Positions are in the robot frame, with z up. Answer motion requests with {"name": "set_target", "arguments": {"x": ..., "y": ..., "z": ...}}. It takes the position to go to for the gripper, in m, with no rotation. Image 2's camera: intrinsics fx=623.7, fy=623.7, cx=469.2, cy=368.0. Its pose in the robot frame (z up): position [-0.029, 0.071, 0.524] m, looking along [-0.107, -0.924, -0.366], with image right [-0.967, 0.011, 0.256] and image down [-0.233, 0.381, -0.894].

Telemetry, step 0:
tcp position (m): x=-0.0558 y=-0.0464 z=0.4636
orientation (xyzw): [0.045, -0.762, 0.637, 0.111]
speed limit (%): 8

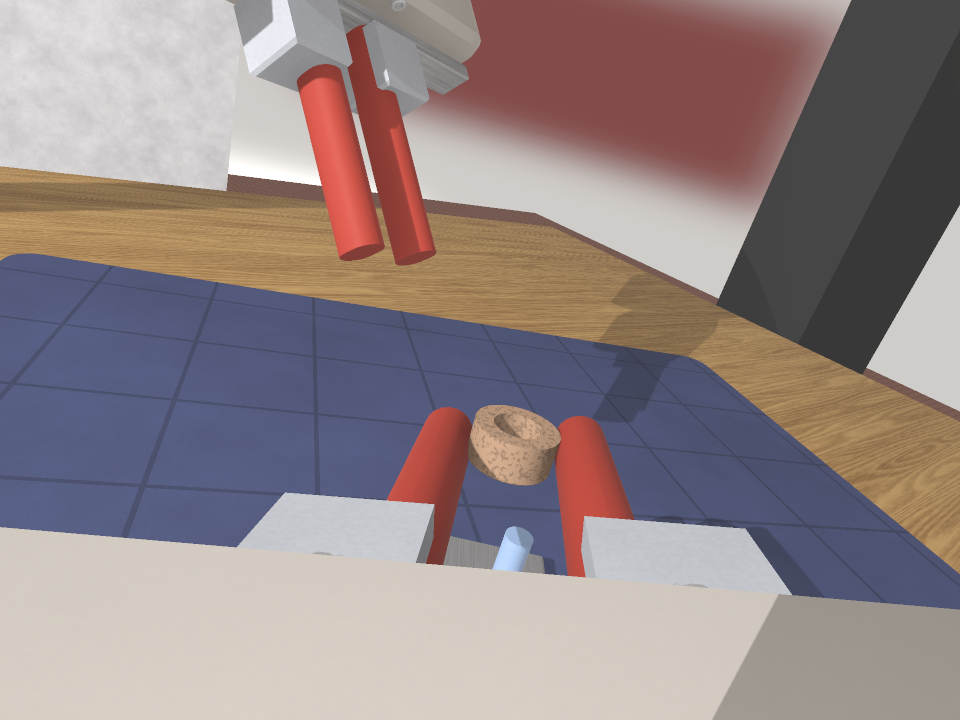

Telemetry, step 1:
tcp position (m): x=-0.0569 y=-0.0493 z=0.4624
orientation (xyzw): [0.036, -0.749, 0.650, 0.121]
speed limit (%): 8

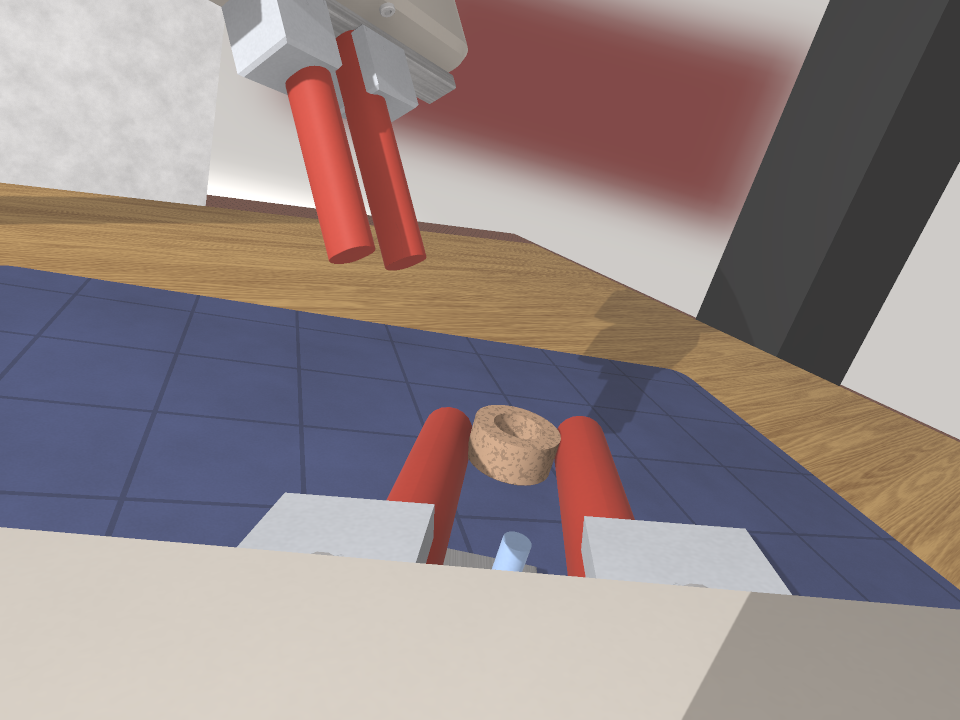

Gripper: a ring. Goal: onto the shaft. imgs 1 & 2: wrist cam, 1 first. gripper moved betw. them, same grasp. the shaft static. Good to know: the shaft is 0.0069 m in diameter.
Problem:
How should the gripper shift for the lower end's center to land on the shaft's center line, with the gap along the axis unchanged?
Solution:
{"name": "set_target", "arguments": {"x": -0.0659, "y": -0.0532, "z": 0.4624}}
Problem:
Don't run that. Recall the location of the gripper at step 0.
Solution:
x=-0.0558 y=-0.0464 z=0.4636
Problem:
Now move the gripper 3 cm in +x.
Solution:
{"name": "set_target", "arguments": {"x": -0.0269, "y": -0.0493, "z": 0.4624}}
